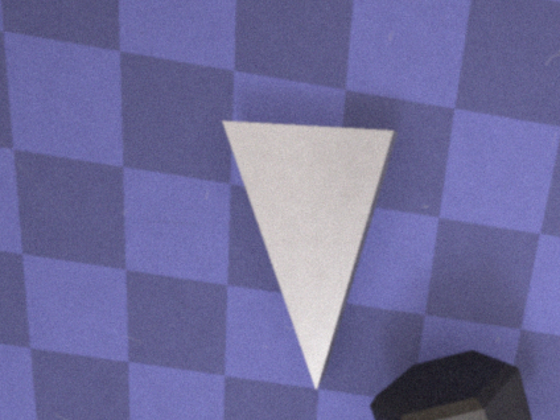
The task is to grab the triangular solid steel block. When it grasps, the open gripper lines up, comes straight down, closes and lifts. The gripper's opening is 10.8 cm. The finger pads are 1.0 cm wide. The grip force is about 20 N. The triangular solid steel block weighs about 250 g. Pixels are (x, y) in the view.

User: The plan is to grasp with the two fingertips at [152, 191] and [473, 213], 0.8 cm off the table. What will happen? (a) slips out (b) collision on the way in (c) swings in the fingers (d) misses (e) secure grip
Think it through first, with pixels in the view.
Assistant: Way in: clear.
The fingers overlap it by 0.5 cm from their tips.
Width at the pads: 4.2 cm
Once gripped, the pads press on it about 15° from head-on.
Weight: about 250 g
Center of mass: [316, 220], 0.6 cm horizontally from the middle of where it's gripped
The pads can hold that.
Answer: e
